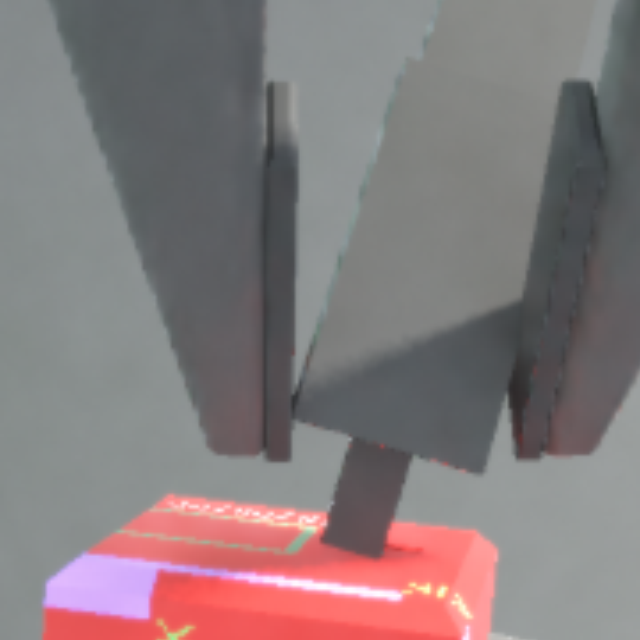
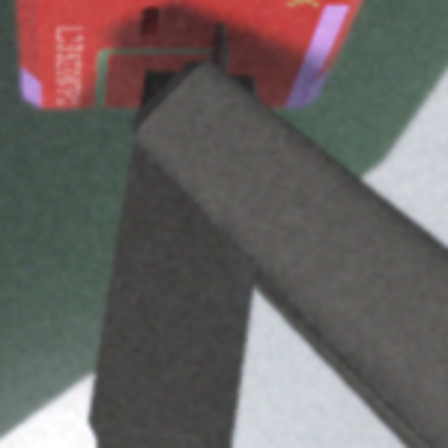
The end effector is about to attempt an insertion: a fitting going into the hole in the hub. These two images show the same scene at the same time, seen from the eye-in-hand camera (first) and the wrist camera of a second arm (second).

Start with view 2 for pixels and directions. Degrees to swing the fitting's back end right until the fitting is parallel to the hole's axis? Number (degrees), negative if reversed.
10

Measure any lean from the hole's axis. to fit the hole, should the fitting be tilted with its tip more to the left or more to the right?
left

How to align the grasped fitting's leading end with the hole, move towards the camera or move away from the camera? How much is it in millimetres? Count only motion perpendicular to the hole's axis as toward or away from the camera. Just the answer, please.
towards, 2.4 mm

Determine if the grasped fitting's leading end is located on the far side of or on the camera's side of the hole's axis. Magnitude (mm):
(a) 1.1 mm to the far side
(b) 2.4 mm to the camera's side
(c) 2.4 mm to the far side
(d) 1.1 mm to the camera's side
c

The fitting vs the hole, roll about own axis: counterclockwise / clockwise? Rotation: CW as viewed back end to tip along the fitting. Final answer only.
counterclockwise

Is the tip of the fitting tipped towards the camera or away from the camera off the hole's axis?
away

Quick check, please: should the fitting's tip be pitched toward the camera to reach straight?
Yes

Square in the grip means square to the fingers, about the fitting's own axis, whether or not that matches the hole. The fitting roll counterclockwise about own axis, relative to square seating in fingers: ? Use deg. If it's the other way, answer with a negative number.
2
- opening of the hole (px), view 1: (384, 546)
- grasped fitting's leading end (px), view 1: (350, 551)
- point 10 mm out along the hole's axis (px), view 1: (396, 419)
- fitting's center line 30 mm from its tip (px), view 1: (467, 162)
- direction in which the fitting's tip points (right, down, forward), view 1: [-0.29, 0.96, 0.02]
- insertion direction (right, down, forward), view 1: [-0.07, 0.98, 0.18]
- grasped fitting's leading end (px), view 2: (223, 38)
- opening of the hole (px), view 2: (150, 21)
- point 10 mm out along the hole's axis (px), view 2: (153, 138)
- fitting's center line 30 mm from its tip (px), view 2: (169, 390)
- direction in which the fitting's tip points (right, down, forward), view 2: [0.19, -0.78, 0.60]
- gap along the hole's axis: 0.7 mm
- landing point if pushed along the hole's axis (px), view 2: (222, 30)
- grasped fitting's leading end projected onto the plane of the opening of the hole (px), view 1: (349, 560)

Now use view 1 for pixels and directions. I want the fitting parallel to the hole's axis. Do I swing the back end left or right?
left
